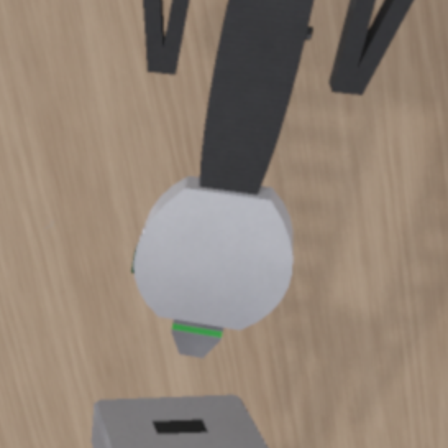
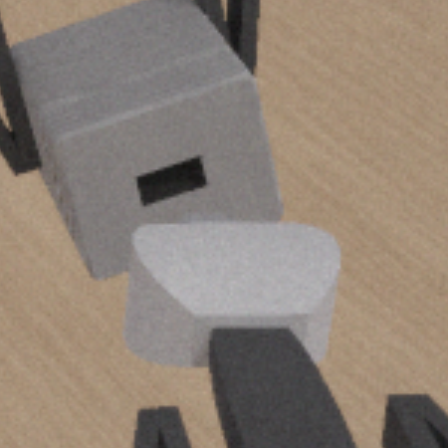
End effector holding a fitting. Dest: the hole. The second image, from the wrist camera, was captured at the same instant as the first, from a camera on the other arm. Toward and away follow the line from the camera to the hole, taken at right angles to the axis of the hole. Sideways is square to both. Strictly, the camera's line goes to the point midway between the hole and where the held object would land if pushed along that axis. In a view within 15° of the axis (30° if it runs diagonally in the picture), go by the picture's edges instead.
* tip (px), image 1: (191, 354)
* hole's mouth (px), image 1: (179, 426)
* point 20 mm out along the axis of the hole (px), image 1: (198, 272)
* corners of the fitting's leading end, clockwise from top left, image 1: (180, 349), (204, 353), (203, 358), (179, 354)
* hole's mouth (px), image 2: (171, 181)
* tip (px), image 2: (201, 220)
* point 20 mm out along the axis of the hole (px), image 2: (235, 285)
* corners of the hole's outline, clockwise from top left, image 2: (134, 177), (200, 155), (207, 185), (142, 207)
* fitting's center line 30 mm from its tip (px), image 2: (278, 416)
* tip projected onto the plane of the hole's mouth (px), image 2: (169, 168)
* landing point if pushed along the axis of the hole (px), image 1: (181, 432)
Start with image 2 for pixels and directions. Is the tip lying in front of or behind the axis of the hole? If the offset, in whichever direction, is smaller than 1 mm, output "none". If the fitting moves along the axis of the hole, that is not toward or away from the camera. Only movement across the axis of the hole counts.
in front
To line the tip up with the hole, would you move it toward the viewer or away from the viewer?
away
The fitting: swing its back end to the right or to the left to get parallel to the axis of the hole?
right
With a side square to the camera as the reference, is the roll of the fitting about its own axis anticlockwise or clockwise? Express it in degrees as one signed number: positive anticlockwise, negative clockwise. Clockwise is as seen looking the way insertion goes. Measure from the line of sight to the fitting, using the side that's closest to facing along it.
-24.2
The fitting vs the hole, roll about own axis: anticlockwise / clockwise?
clockwise
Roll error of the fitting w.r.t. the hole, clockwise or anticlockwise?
clockwise
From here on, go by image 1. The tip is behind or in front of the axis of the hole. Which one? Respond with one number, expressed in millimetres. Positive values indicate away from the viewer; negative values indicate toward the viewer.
-1.3
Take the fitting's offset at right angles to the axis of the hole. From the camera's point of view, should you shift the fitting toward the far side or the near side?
The far side
